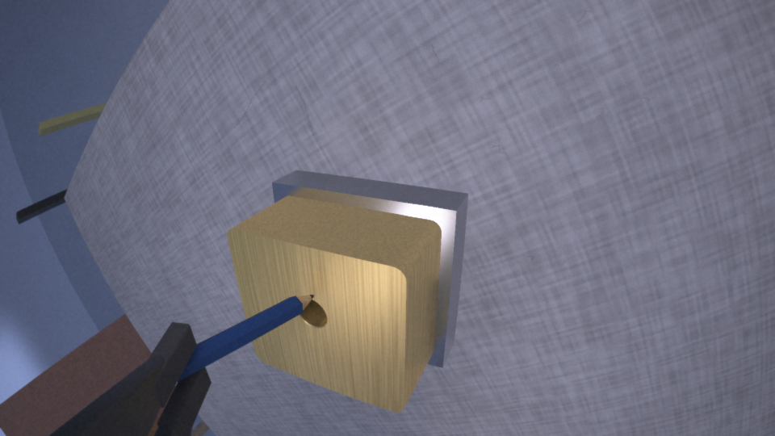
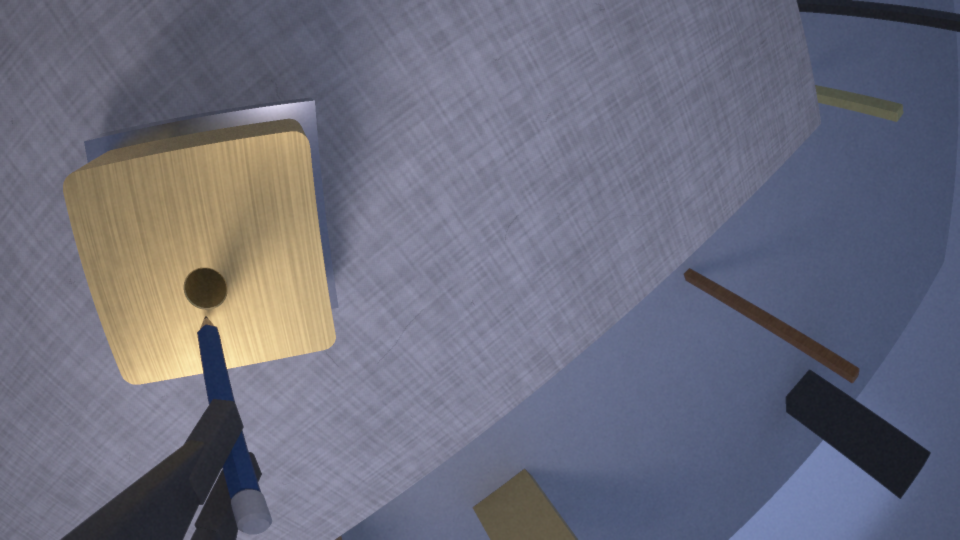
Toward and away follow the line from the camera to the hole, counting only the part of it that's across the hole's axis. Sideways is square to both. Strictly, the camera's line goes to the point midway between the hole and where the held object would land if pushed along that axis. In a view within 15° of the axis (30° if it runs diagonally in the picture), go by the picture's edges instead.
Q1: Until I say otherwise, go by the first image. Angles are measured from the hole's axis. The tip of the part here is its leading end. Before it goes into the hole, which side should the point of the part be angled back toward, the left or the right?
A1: It should be angled back toward the left.
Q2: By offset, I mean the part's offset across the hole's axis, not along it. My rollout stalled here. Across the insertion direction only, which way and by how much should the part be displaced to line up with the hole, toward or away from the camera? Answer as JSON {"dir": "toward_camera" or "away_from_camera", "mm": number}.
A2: {"dir": "away_from_camera", "mm": 9.9}
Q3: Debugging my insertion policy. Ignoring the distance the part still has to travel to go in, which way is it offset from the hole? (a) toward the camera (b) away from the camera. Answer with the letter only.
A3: a
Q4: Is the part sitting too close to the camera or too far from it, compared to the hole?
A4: Too close
